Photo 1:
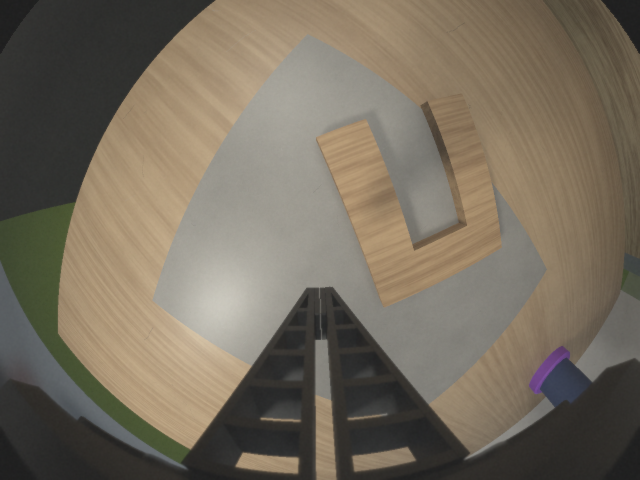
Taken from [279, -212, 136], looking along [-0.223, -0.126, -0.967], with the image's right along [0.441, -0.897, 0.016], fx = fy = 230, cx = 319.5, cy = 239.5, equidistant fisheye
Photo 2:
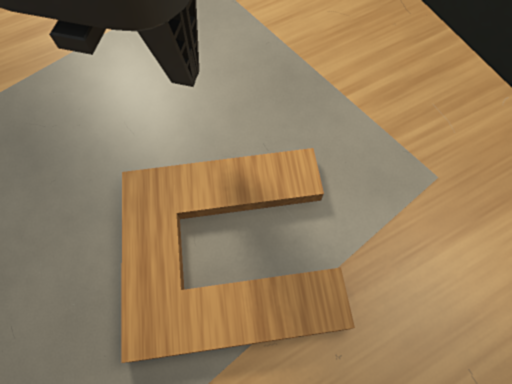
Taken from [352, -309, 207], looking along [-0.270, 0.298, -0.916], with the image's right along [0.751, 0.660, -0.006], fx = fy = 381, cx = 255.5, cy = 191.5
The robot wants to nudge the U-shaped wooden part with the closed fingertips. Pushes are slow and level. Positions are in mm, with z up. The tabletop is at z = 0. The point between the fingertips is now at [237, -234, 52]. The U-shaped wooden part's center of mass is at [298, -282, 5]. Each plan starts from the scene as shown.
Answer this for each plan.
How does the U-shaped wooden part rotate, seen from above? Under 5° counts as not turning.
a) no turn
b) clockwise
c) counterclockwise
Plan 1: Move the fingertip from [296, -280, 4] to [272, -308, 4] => a
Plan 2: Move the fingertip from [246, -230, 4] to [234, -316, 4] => c
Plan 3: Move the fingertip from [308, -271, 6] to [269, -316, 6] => a
